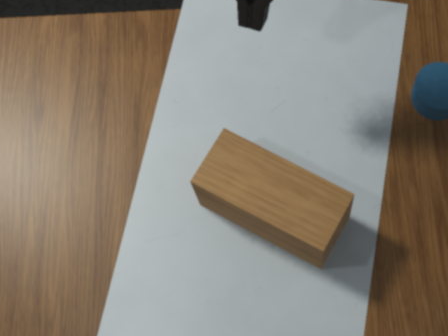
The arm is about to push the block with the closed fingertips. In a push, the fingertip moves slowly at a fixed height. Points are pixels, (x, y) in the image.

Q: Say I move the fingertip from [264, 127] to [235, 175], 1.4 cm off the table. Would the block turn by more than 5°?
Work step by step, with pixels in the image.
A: In the image, it goes mostly down.
The center of mass is at [273, 199]. Projected to the push's height, it's at [274, 206].
The push's line passes left of the center of mass.
Pushing down, left of the center of mass, turns it counterclockwise.
Answer: Yes
